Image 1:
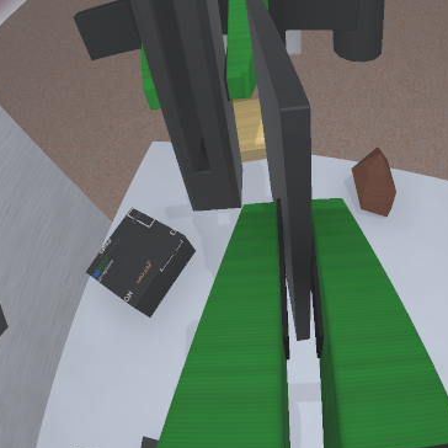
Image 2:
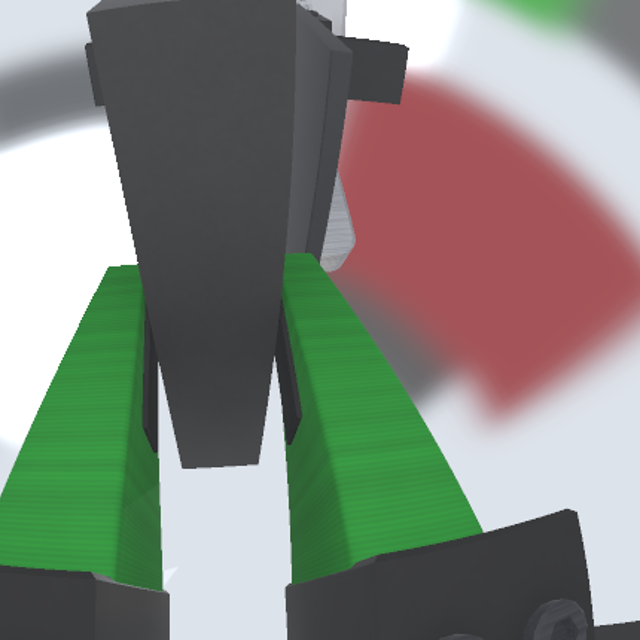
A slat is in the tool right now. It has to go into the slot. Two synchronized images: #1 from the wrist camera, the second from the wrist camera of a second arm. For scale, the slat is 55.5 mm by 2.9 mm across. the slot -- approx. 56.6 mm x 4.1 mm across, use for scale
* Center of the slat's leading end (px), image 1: (266, 106)
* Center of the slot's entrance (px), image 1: (180, 82)
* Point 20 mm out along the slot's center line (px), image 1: (164, 131)
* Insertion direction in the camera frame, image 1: [-0.01, -0.87, 0.49]
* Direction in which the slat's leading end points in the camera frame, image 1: [-0.11, -0.86, 0.49]
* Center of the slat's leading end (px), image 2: (318, 224)
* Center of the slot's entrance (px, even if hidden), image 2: (204, 274)
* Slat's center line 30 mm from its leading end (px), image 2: (296, 142)
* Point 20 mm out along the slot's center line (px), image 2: (199, 208)
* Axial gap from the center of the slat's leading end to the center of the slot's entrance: 0.4 mm
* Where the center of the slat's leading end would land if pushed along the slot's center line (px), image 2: (319, 225)
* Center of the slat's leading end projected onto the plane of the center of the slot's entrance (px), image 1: (266, 105)
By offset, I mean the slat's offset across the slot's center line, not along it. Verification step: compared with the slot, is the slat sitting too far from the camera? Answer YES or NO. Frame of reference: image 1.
YES
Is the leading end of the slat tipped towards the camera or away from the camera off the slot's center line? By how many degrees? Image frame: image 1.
Away, 1°
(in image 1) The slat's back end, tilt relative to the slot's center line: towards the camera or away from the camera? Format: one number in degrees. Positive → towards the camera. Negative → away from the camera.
+1
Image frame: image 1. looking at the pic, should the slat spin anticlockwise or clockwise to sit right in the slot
clockwise
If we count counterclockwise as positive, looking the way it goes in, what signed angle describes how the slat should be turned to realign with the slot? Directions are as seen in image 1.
-2°
